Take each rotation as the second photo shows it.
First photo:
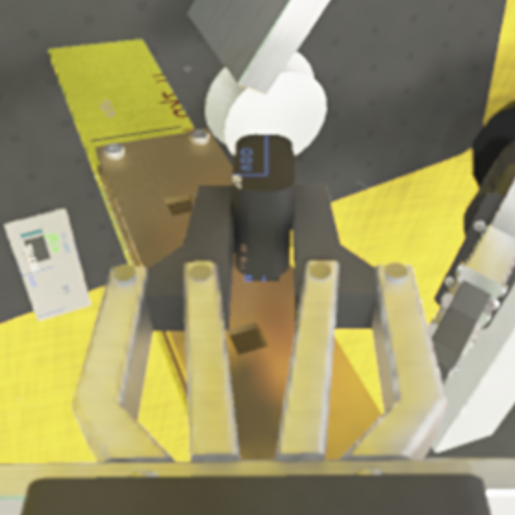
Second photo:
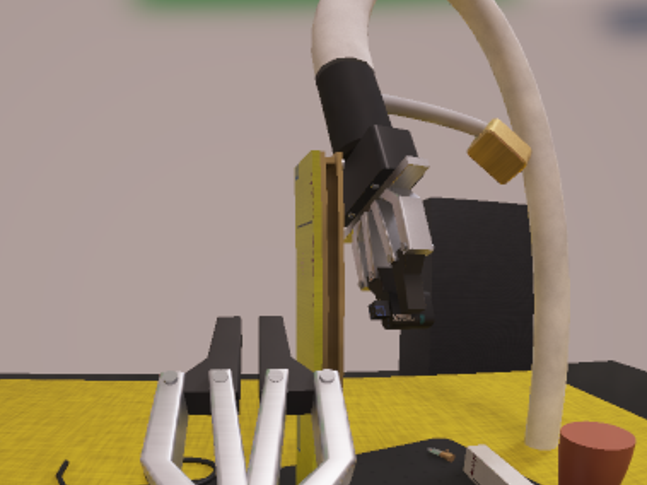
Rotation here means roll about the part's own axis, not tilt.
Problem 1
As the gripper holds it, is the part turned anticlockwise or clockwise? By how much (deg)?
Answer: 0°
